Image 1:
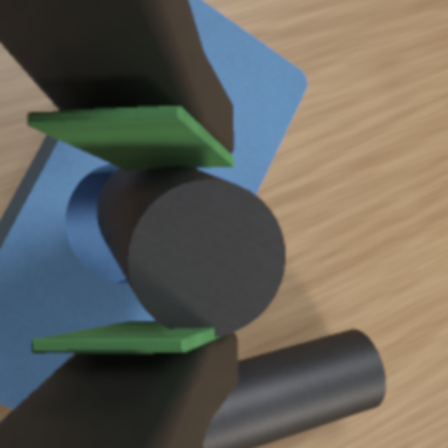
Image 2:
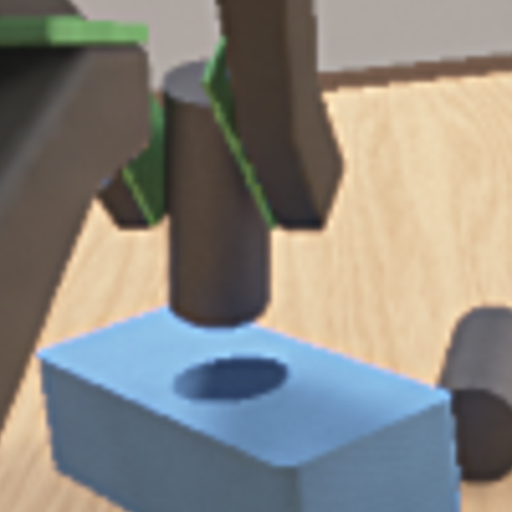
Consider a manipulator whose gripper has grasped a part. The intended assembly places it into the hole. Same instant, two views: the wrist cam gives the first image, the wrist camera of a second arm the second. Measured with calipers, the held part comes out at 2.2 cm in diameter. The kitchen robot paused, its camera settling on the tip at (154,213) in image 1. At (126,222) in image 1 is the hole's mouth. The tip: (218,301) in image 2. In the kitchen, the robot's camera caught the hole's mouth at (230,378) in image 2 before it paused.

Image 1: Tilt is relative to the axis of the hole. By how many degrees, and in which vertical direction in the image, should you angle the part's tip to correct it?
9° down
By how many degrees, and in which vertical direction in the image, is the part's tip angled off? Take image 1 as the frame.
9° up
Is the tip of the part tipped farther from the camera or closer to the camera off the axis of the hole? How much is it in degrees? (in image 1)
Farther, 13°
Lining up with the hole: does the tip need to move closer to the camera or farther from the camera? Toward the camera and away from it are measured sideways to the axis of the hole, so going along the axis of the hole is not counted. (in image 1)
Closer
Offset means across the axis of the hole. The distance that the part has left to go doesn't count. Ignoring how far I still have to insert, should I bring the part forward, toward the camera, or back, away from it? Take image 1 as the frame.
I should bring it forward.
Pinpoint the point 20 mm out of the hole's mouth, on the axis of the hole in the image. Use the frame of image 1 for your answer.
(156,215)
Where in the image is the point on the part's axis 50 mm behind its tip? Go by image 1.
(206,258)
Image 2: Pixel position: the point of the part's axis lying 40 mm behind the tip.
(217,133)
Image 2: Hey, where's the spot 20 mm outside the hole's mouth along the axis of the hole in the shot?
(219,289)
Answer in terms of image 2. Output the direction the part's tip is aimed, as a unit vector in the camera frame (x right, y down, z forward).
[0.01, 0.92, 0.40]
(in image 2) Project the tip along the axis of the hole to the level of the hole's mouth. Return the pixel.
(228,377)
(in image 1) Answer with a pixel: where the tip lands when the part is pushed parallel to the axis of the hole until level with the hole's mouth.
(128,219)
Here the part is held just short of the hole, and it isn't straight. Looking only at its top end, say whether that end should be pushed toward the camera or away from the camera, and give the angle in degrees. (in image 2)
Away from the camera, 14°
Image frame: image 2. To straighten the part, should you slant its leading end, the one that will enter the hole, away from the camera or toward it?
toward
